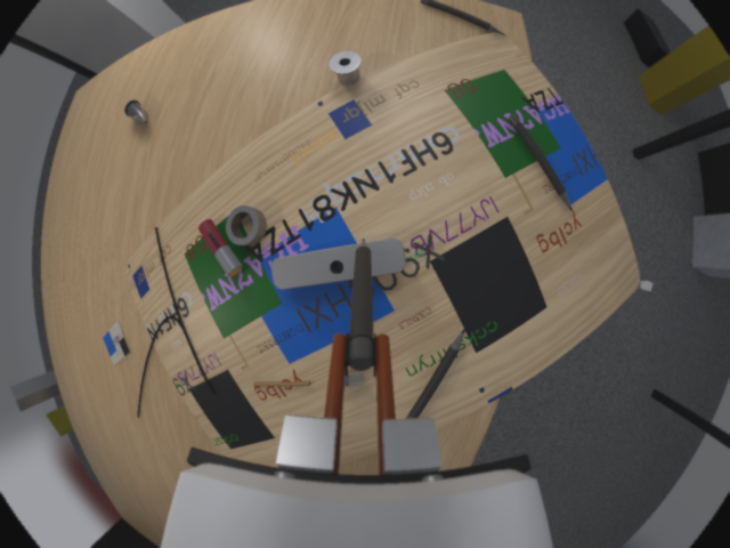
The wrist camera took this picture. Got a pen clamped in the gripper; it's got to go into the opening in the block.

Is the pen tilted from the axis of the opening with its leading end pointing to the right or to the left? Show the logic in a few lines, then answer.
Leading end at [363, 239]
50 mm back along its center line: [362, 275]
If it were straight, that would be at [354, 234]
The difference has a component of 7.2 px to the right
At about 1.71 px/mm, that's 7.2 / 1.71 = 4.2 mm
Its back end leans asin(4.2 / 50) = 5° that way, so its leading end points to the left
Answer: left
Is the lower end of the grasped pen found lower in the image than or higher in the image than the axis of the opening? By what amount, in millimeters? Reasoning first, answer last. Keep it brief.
Leading end at [363, 239], opening at [336, 267]
Gap along the axis ≈ 10.2 mm
Pushed straight in, it lands at [364, 240]
Its miss has a component of 27.5 px toward the top of the picture
Scale that way ≈ 1.25 px/mm
Offset = 27.5 / 1.25 = 22.0 mm
Answer: higher, 22.0 mm
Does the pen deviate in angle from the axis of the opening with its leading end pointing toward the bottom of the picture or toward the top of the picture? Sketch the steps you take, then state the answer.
Leading end at [363, 239]
50 mm back along its center line: [362, 275]
If it were straight, that would be at [354, 234]
The difference has a component of 41.4 px toward the bottom of the picture
At about 1.73 px/mm, that's 41.4 / 1.73 = 23.9 mm
Its back end leans asin(23.9 / 50) = 29° that way, so its leading end points toward the top of the picture
Answer: up
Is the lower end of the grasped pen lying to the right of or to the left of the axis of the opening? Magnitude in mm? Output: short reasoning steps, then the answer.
Leading end at [363, 239], opening at [336, 267]
Gap along the axis ≈ 10.2 mm
Pushed straight in, it lands at [364, 240]
Its miss has a component of 28.4 px to the right
Scale that way ≈ 1.23 px/mm
Offset = 28.4 / 1.23 = 23.1 mm
Answer: right, 23.1 mm
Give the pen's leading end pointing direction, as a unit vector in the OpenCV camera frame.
[0.00, -0.54, 0.84]
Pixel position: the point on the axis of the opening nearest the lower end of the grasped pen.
[333, 268]
